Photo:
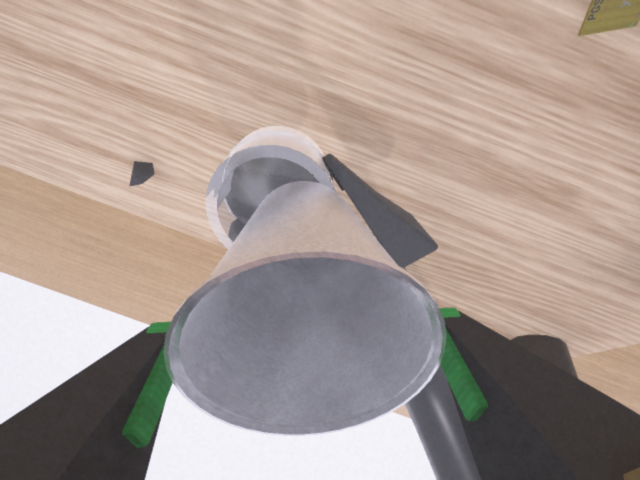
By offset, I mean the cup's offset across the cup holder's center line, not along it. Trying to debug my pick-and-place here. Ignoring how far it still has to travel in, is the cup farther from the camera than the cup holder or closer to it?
Farther
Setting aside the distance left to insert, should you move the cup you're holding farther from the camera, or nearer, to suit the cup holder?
Nearer
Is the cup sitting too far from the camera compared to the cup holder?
Yes
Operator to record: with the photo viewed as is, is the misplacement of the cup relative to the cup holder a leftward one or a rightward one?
Rightward
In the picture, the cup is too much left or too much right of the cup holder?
Too much right
